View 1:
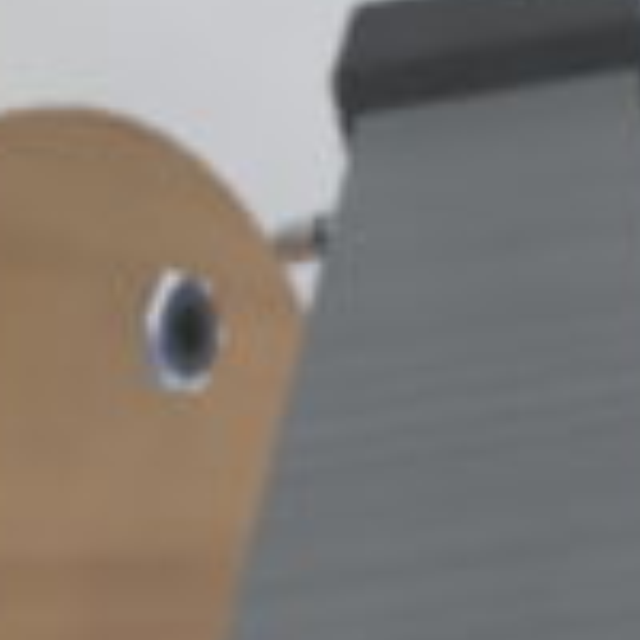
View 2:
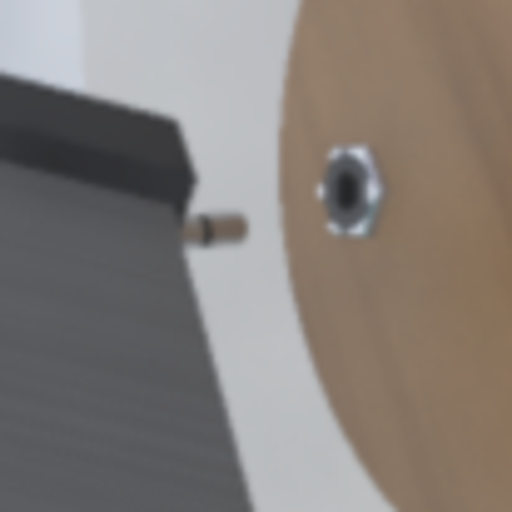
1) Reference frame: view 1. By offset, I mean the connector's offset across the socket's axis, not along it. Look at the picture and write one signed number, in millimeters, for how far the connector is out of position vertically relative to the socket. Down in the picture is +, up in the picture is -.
-5.9 mm

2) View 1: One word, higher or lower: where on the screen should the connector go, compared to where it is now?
lower

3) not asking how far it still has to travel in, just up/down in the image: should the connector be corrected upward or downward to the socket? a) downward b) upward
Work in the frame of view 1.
a
